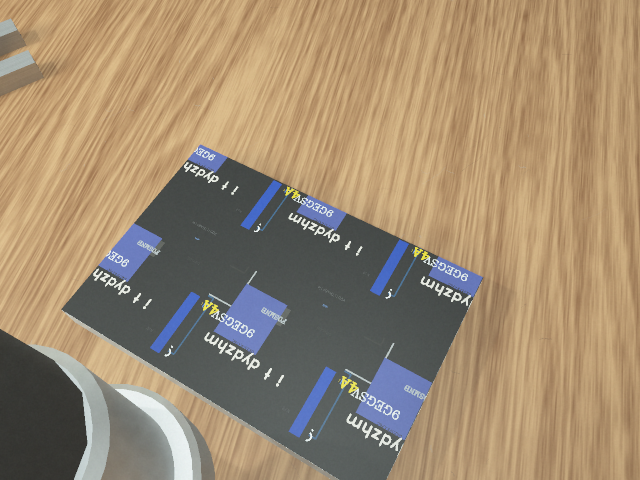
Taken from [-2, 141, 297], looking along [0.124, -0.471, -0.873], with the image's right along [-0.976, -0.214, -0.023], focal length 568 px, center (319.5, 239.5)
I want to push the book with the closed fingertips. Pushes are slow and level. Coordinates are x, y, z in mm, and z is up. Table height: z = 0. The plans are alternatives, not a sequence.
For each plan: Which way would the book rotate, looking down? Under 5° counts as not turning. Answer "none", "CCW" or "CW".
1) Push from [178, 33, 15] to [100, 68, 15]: CCW
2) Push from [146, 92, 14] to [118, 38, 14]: CW
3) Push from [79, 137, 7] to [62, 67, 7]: none
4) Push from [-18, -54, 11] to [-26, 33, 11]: CW
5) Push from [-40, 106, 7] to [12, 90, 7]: CW
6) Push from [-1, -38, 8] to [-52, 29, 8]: CW
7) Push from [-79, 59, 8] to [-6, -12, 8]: CCW
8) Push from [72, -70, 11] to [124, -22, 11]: CCW
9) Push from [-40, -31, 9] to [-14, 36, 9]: CW
